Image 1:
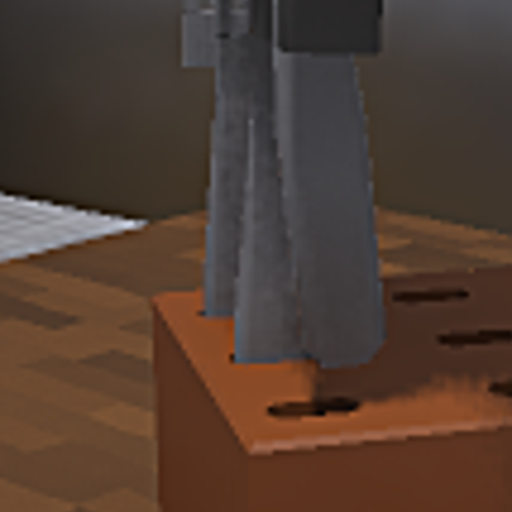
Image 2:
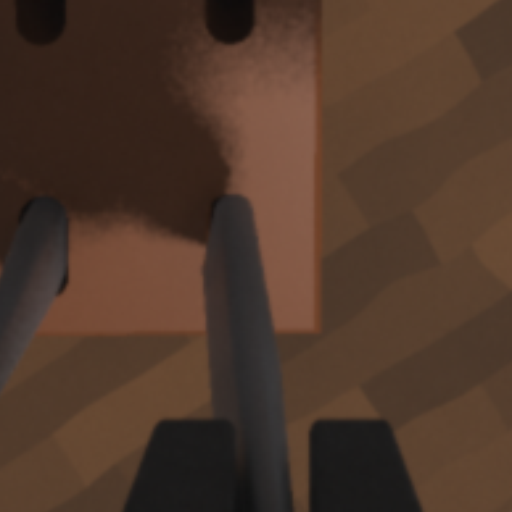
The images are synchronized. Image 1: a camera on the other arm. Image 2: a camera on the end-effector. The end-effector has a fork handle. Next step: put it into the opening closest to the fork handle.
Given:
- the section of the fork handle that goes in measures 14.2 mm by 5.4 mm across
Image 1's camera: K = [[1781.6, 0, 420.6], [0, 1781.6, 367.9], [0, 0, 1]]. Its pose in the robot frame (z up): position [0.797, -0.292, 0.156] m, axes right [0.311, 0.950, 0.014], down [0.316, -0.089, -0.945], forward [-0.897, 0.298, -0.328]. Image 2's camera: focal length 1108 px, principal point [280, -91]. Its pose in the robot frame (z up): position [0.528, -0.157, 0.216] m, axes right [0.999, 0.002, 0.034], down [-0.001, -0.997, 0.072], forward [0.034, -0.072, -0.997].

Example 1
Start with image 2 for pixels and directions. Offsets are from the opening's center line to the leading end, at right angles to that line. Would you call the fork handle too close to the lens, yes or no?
Yes
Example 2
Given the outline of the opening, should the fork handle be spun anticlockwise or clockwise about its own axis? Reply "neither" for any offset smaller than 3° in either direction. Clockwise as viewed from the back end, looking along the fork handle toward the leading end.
Anticlockwise
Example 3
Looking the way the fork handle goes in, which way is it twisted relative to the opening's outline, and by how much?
Clockwise, 12°
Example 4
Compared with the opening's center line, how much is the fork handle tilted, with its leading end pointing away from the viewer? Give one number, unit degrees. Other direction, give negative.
-7
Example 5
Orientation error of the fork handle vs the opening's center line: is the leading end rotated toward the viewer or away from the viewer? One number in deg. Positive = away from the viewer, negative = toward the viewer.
-7
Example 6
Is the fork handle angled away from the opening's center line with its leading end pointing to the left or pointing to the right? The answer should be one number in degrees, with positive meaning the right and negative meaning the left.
-4
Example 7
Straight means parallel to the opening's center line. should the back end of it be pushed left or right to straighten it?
left
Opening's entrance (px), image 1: [314, 408]
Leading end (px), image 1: [346, 362]
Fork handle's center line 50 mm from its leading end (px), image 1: [314, 70]
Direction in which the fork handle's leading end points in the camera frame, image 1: [0.08, 0.90, 0.43]
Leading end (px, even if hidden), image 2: [225, 226]
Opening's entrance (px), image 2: [230, 246]
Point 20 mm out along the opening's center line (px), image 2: [228, 302]
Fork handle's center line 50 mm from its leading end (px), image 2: [254, 461]
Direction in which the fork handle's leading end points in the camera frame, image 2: [-0.11, -0.19, 0.98]
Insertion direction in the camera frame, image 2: [-0.03, -0.07, 1.00]
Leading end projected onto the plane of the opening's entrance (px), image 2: [226, 209]
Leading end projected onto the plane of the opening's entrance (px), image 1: [346, 403]
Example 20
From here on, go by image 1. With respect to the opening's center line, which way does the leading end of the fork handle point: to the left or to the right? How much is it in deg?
Right, 6°
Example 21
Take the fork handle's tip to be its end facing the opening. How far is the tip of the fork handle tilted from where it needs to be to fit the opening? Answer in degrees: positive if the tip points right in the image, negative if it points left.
+6°
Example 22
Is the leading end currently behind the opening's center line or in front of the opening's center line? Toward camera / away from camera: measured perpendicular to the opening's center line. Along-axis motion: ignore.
Behind
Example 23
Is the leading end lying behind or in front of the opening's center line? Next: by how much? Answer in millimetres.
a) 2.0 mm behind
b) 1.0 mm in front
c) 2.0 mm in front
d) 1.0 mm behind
a
